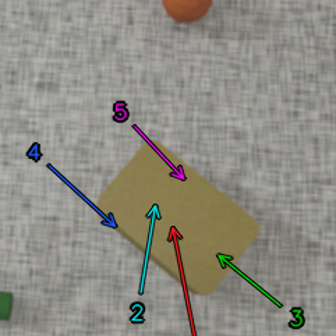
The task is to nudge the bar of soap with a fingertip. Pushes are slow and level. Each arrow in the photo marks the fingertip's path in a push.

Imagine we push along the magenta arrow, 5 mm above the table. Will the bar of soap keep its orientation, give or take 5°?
No
